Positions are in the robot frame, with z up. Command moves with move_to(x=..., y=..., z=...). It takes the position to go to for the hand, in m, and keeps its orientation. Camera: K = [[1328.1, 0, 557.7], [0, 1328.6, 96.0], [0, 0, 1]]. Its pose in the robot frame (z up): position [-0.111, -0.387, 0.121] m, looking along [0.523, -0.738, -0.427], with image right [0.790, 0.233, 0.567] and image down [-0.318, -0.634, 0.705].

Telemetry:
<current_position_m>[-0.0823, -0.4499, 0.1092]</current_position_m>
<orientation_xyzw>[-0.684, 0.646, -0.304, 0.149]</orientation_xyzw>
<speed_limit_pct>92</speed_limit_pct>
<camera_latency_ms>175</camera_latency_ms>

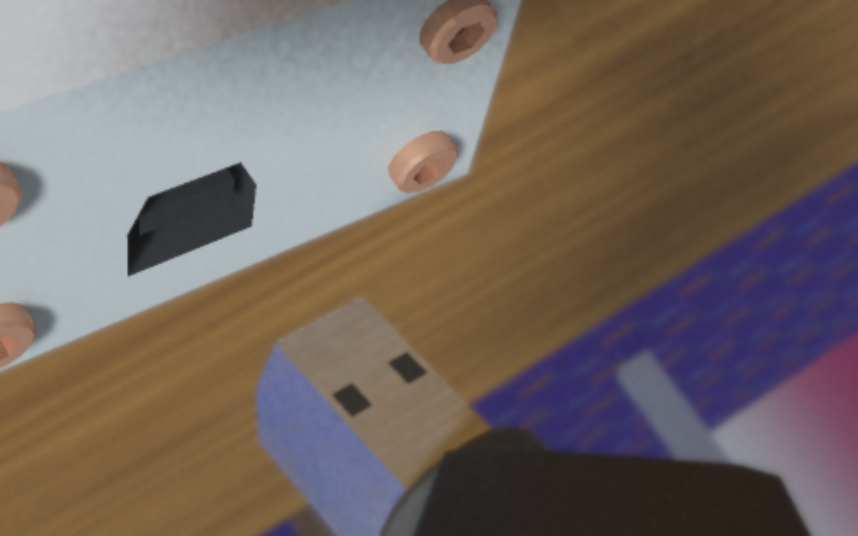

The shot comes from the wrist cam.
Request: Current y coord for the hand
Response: -0.4499 m
